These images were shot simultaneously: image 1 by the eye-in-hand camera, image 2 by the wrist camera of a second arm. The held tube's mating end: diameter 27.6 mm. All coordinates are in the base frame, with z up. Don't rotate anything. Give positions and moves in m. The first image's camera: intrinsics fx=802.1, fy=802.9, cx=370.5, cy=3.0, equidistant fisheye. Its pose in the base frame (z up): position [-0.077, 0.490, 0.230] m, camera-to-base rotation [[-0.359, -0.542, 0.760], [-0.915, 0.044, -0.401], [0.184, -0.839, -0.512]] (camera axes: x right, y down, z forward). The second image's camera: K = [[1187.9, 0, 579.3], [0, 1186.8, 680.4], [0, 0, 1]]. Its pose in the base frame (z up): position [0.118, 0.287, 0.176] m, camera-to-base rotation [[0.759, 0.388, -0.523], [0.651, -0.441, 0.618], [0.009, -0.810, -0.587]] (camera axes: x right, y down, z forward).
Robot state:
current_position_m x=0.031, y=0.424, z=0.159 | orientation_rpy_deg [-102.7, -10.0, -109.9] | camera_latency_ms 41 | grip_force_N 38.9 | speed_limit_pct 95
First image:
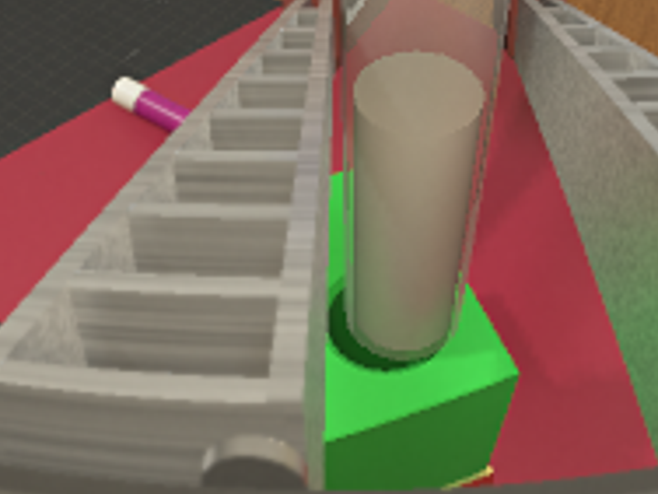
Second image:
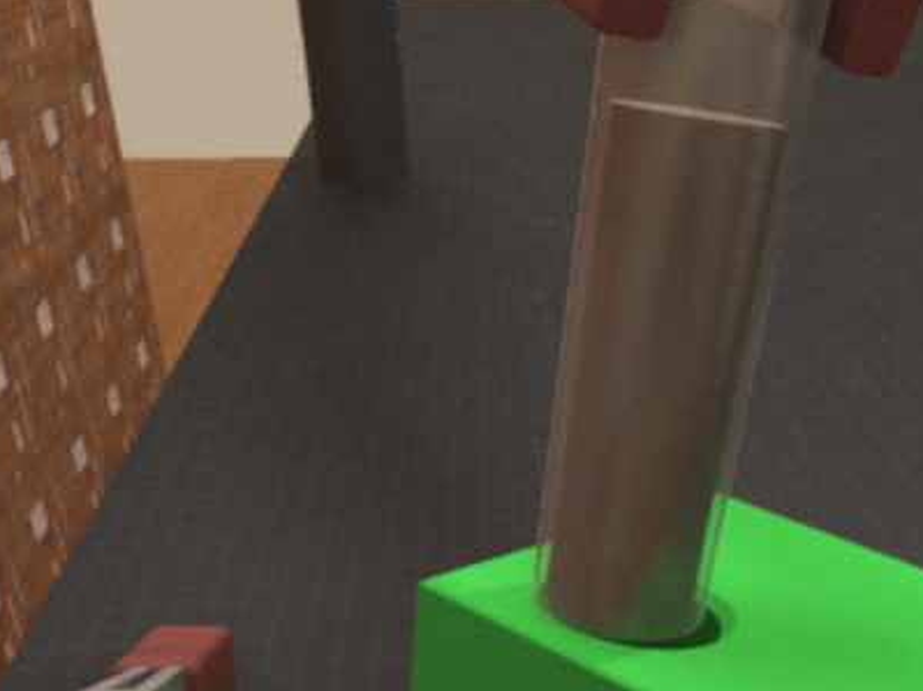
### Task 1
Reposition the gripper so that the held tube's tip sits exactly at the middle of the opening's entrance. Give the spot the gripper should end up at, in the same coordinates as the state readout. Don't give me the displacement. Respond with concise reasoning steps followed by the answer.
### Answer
Now at x=0.031, y=0.424, z=0.159
Move by x=0.001, y=0.004, z=-0.001
x: 0.031 + 0.001 = 0.032
y: 0.424 + 0.004 = 0.428
z: 0.159 - 0.001 = 0.158
=> x=0.032, y=0.428, z=0.158
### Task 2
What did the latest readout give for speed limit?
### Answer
95%
